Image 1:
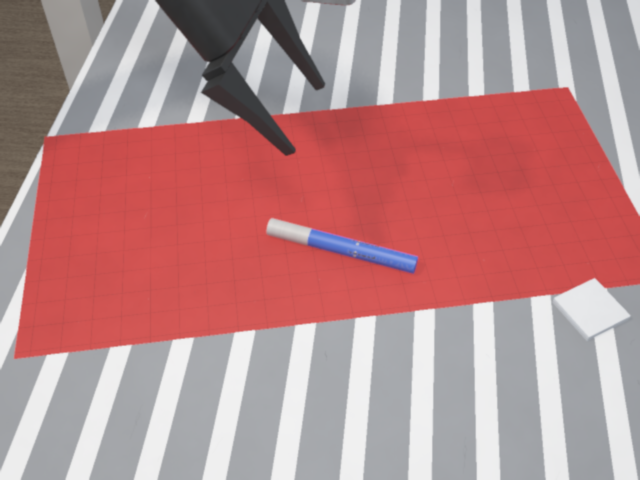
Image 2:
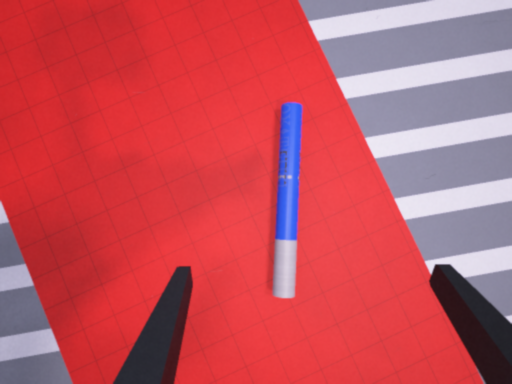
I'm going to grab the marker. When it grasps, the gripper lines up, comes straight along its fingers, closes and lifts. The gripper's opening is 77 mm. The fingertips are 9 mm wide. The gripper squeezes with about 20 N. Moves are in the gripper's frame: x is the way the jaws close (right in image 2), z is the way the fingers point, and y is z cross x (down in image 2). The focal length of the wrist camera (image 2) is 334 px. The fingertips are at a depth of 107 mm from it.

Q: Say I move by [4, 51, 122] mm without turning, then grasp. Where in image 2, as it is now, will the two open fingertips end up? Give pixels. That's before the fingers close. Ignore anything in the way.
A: [232, 203] and [340, 202]

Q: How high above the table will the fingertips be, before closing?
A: 16 mm

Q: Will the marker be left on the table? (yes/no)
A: yes

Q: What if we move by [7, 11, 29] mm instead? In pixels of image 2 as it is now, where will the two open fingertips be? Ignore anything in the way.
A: [222, 242] and [409, 241]

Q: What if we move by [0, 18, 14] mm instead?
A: [202, 283] and [403, 281]

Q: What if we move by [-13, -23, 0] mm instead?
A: [138, 215] and [408, 213]

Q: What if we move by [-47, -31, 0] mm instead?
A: [7, 193] and [289, 191]

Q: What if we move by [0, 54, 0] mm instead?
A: [205, 373] and [396, 371]

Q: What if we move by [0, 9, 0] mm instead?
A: [194, 295] and [424, 293]
